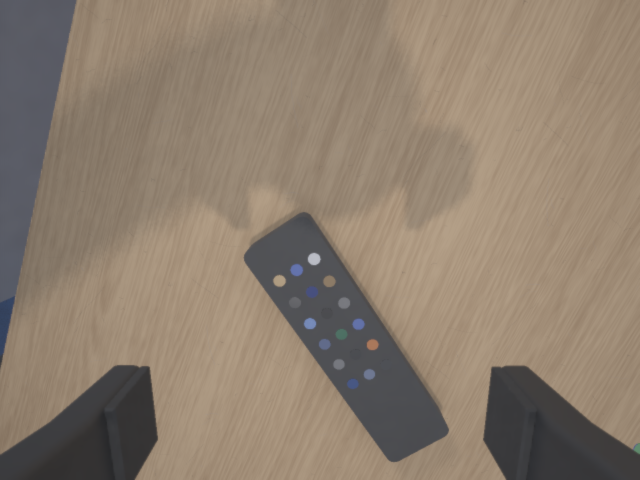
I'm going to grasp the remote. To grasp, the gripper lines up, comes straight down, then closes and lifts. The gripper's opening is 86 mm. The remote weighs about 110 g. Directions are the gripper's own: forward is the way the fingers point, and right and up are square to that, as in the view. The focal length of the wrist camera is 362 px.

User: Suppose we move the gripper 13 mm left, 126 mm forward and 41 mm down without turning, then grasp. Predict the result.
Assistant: A finger hits the remote on the way in.

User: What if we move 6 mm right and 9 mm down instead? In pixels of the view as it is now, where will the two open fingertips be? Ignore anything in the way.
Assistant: (181, 434) and (506, 434)

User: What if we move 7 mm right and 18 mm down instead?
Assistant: (188, 461) and (506, 462)

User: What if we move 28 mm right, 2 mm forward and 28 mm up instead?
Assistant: (261, 297) and (609, 297)
